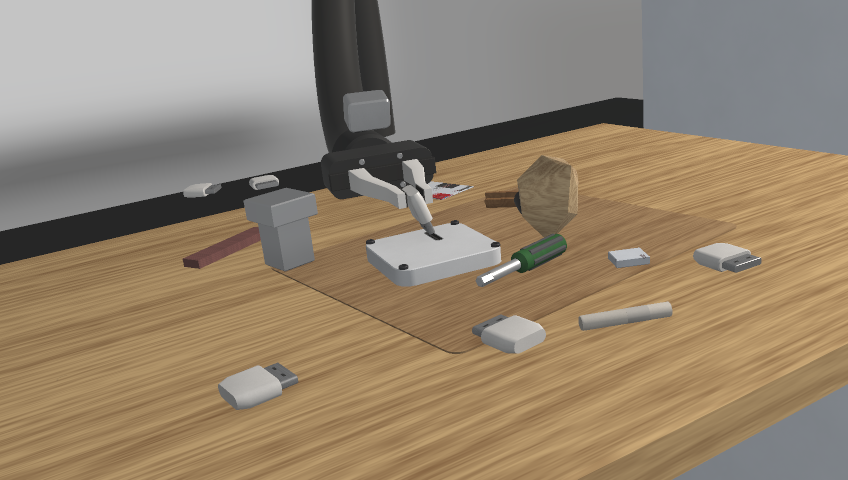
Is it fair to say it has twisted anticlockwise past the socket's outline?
No
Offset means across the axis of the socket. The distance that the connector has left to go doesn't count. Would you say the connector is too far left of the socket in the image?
Yes
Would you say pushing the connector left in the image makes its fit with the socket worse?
Yes
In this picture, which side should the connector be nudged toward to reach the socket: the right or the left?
It should be nudged toward the right.
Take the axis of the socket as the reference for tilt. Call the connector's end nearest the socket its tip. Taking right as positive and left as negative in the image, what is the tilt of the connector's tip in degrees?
17°
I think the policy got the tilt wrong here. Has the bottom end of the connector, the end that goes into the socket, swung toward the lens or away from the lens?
away
